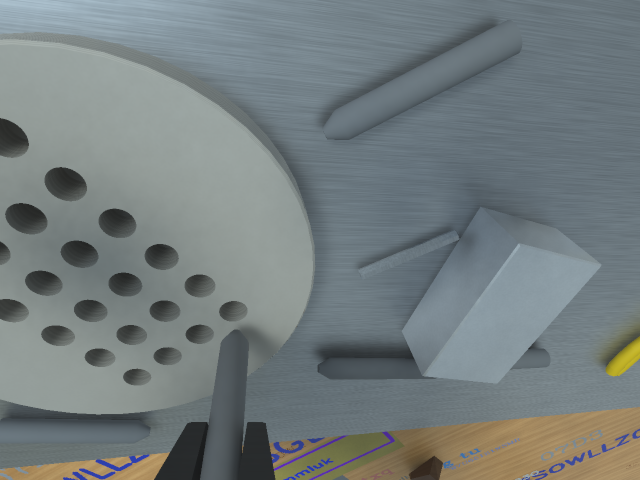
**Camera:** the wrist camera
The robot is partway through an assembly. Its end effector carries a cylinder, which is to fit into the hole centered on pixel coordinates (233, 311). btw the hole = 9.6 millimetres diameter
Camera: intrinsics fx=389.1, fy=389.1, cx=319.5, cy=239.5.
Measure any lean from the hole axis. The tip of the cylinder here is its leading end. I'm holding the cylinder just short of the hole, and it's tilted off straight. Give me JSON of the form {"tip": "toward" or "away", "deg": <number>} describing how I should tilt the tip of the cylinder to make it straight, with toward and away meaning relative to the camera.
{"tip": "toward", "deg": 3}
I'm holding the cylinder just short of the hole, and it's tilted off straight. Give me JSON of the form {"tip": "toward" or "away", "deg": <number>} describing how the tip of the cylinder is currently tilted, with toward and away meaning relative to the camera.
{"tip": "away", "deg": 3}
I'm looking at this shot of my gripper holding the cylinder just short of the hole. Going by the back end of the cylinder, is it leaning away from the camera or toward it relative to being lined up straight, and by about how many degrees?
Toward the camera, 3°
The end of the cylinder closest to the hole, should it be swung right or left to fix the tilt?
It should be swung left.
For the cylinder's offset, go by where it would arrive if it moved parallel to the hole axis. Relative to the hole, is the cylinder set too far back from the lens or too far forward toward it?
Too far back from the lens, 7.4 mm.
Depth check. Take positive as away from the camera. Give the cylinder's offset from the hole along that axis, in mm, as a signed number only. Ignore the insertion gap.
+7.4
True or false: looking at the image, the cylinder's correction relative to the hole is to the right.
False
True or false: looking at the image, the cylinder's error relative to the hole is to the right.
True
